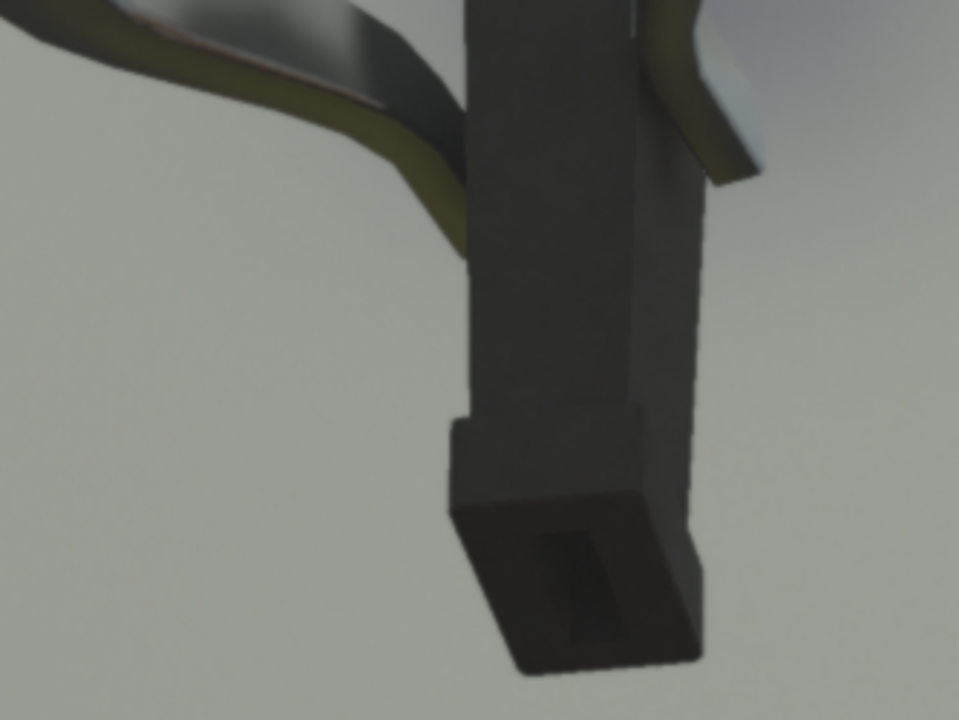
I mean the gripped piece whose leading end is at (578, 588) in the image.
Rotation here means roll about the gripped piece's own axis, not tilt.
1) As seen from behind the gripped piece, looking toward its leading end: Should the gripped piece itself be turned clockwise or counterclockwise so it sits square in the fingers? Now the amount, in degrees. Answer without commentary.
Clockwise, 11°
